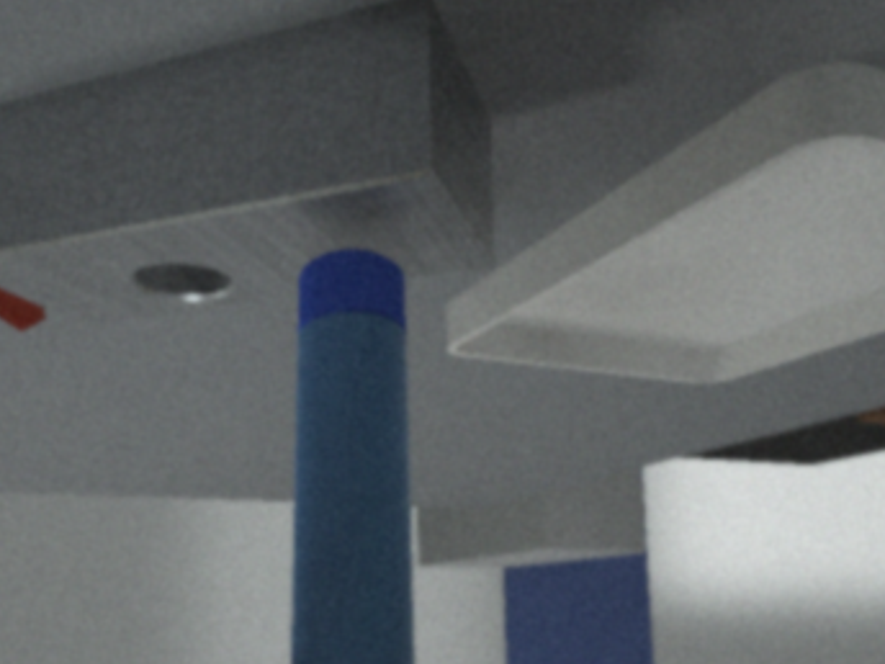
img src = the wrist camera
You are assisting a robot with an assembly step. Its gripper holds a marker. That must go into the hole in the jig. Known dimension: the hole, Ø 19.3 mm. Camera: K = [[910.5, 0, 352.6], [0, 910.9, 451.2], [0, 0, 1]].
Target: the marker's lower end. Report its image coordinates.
(351, 275)
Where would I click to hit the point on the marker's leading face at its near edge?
(356, 248)
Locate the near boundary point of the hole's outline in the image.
(179, 265)
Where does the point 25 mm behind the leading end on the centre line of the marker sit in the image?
(352, 403)
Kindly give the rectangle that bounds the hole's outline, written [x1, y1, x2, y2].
[134, 265, 230, 299]
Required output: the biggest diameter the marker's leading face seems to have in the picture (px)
94
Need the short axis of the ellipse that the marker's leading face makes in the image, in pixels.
51
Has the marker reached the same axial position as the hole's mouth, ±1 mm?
No
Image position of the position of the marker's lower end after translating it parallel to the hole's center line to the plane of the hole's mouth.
(351, 240)
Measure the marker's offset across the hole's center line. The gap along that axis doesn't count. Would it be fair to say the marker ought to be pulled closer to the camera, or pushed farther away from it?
pushed
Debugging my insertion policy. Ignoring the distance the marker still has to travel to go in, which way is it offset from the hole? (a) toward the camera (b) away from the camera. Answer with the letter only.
a
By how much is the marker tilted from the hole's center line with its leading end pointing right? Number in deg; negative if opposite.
1
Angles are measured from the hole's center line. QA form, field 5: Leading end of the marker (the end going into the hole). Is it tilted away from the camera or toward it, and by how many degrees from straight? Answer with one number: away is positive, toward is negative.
11°
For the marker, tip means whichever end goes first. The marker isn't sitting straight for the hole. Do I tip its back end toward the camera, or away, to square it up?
Away
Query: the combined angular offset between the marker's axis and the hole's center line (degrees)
11
